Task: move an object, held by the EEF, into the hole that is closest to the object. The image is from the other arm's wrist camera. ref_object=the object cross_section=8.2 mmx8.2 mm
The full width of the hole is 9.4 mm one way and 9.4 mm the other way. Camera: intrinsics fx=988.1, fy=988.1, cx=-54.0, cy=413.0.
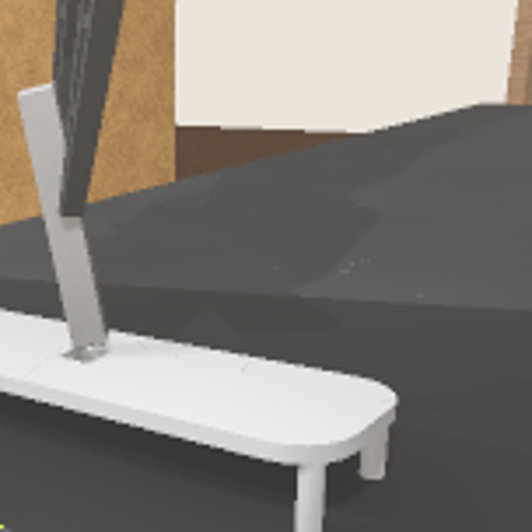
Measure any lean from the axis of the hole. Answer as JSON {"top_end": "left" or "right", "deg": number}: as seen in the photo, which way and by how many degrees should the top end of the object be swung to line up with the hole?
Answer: {"top_end": "right", "deg": 10}

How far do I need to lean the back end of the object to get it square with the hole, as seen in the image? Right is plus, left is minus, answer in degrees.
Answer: 10°

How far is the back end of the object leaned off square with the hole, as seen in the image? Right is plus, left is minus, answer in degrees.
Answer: -10°

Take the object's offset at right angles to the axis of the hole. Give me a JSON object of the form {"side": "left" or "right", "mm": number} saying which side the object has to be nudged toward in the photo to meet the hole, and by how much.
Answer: {"side": "left", "mm": 2}

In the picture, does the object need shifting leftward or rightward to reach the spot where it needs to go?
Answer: It needs shifting leftward.

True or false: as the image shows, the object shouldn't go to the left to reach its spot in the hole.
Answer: False
